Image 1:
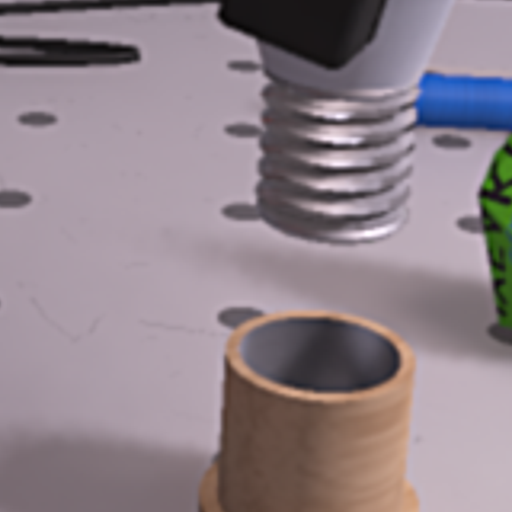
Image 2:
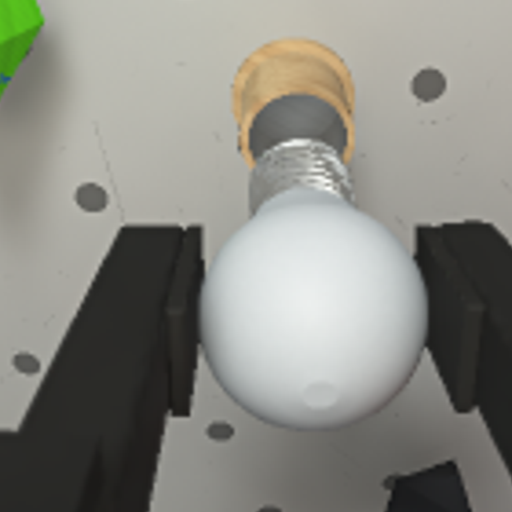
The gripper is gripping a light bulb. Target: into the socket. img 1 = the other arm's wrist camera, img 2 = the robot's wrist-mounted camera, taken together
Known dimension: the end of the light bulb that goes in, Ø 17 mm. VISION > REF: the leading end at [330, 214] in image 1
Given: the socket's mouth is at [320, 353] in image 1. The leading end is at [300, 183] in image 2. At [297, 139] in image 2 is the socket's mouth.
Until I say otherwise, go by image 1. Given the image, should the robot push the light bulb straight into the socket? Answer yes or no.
Yes. It's lined up and straight, so guide it straight in.

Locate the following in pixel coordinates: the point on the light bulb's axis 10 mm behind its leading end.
[337, 127]

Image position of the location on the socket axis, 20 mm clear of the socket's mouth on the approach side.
[333, 184]

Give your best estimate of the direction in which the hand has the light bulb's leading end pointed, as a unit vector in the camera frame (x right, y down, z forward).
[-0.05, 0.96, 0.27]

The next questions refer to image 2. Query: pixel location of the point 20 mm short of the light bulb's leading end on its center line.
[306, 250]

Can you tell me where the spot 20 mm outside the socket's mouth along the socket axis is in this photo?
[303, 193]

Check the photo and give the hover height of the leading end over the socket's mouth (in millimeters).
16.3

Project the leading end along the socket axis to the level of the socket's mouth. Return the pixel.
[295, 140]

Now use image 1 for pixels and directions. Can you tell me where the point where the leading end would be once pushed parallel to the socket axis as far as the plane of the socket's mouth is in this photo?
[319, 351]
